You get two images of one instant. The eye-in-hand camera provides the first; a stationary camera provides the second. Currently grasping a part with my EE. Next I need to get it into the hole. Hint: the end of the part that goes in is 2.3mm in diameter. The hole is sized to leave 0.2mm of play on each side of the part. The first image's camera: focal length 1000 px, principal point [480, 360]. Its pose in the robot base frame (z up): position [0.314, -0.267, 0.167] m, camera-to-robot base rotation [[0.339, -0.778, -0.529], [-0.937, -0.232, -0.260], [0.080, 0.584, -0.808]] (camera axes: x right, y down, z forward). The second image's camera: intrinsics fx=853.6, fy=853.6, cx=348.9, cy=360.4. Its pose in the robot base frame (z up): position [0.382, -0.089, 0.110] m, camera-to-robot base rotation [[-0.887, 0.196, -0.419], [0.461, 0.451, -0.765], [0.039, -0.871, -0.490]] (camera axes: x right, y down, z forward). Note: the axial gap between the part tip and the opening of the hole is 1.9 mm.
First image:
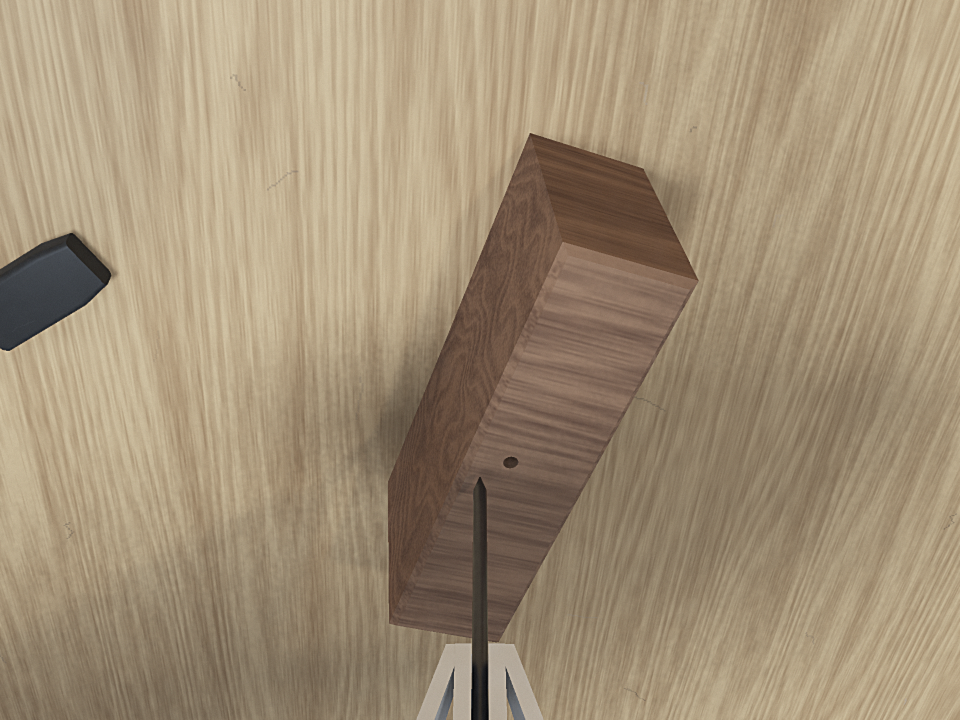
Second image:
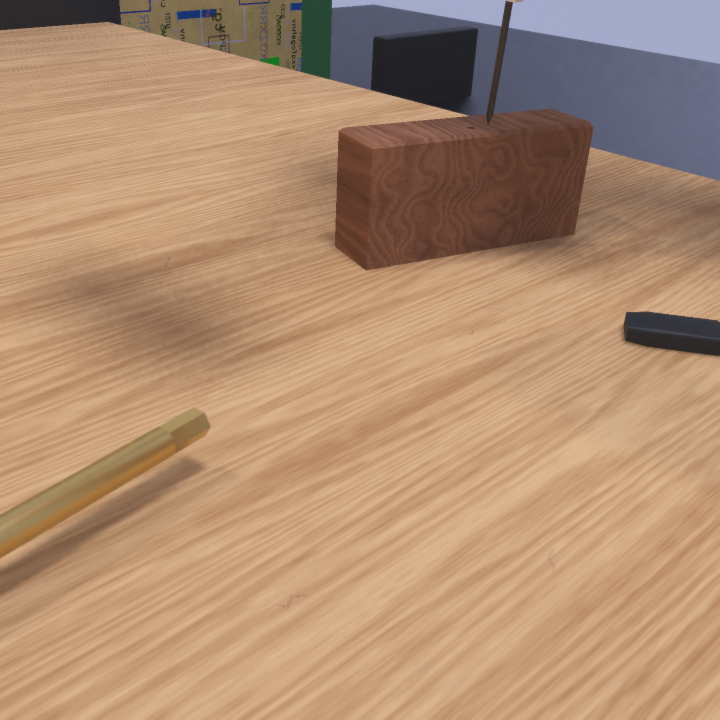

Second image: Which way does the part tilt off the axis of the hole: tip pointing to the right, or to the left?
left
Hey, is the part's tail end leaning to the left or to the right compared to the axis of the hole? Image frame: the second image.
right
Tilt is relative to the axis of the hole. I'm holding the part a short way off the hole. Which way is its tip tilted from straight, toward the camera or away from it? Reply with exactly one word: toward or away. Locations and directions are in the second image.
away
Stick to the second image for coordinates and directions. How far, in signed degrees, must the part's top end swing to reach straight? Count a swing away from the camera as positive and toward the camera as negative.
+3.7°
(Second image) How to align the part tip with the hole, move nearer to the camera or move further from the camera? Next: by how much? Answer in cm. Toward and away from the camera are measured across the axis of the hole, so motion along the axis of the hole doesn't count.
0.2 cm further
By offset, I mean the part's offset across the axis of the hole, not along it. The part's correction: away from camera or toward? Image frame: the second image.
Away from the camera.
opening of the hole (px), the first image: [510, 462]
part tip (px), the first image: [479, 477]
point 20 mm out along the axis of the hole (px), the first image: [524, 549]
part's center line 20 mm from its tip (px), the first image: [479, 565]
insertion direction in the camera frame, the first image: [-0.08, -0.58, 0.81]
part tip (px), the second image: [488, 124]
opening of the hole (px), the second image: [471, 127]
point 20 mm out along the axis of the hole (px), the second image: [478, 64]
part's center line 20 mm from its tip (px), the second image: [498, 61]
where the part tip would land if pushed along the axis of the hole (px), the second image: [487, 130]
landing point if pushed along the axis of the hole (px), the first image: [479, 469]
